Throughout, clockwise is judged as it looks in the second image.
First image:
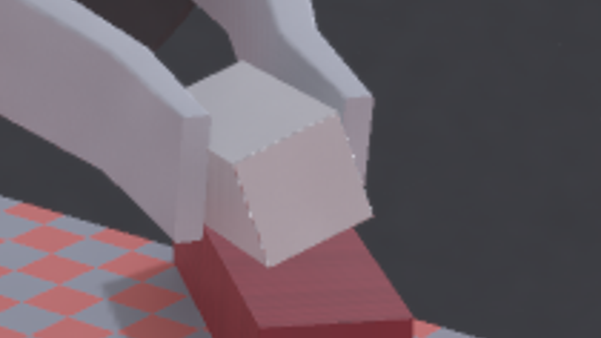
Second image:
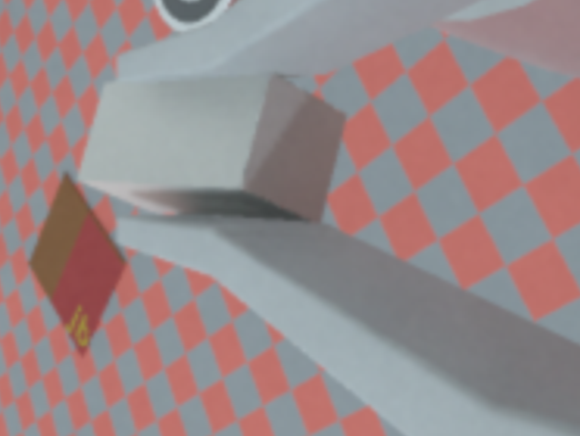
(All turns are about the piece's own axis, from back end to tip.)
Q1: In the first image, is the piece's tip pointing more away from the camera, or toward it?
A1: toward
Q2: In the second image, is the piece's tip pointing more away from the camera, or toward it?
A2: away
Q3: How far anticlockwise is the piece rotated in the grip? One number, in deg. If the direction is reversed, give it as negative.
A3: -19.6
